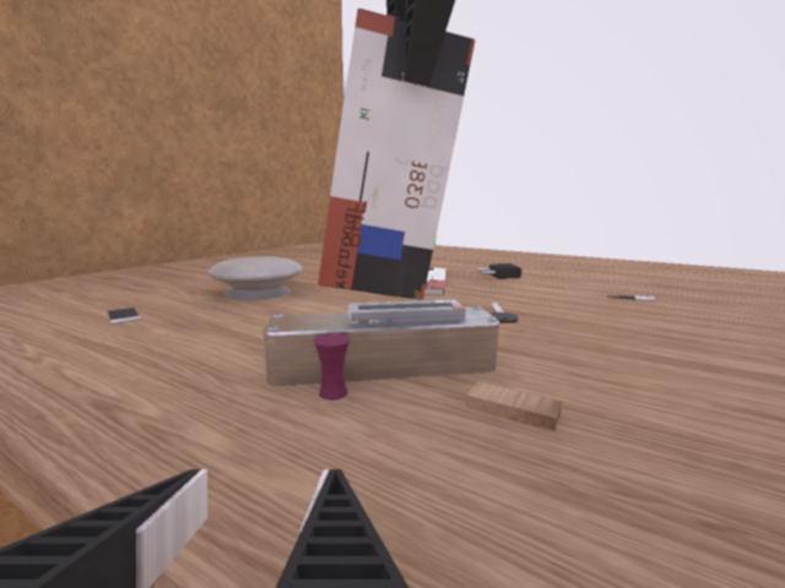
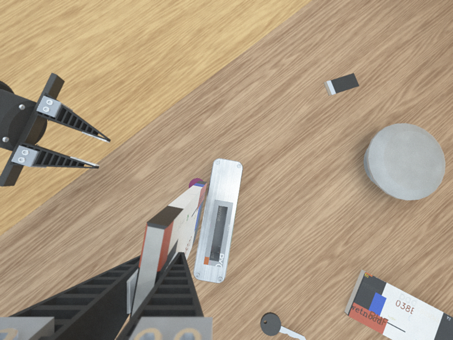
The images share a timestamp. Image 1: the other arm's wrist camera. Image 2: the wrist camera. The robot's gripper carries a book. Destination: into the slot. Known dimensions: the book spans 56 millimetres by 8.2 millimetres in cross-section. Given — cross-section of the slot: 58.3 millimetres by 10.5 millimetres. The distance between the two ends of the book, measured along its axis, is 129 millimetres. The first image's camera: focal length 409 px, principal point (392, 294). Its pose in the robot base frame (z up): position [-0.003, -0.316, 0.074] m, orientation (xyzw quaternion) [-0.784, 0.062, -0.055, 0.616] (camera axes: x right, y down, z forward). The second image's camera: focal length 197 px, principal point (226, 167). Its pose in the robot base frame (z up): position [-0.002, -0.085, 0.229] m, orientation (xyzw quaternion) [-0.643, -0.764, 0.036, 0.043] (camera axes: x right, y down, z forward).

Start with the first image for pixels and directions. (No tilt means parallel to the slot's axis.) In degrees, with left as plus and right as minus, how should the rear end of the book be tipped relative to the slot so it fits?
+10°

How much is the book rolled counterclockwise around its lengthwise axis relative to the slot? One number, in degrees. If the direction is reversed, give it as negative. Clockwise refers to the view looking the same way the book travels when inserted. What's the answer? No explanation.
-1

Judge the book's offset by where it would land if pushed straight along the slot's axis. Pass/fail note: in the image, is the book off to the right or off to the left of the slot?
Off to the left

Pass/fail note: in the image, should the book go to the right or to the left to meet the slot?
To the right

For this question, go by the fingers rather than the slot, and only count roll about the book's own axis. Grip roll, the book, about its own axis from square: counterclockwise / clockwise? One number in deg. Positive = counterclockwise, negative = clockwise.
-11

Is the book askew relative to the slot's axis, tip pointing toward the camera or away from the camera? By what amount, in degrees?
Toward, 1°

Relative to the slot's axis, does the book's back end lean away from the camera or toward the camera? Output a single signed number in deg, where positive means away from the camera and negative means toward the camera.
1

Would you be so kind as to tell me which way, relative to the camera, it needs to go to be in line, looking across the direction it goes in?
Away from the camera

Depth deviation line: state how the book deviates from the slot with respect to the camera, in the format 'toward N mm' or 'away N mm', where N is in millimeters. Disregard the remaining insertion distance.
toward 28.8 mm

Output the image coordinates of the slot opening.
(406, 305)

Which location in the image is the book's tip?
(370, 292)

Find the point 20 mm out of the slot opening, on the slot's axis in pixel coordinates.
(406, 273)

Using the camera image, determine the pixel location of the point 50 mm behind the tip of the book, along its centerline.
(387, 196)

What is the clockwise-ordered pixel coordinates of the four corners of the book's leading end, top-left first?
(318, 283), (419, 297), (421, 300), (318, 285)

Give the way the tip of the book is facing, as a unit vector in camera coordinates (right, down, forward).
[-0.18, 0.96, 0.21]

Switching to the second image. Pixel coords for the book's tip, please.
(198, 207)

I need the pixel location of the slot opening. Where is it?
(218, 233)

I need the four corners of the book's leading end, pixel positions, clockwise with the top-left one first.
(200, 181), (206, 182), (196, 234), (190, 233)

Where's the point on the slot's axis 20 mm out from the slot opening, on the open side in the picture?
(218, 237)

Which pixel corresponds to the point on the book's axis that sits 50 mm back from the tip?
(187, 224)

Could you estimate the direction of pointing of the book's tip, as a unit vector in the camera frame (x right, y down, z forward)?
[0.02, -0.06, 1.00]

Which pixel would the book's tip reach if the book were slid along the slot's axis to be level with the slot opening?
(199, 206)

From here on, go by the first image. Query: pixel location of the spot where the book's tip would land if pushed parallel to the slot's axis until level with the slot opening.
(370, 319)
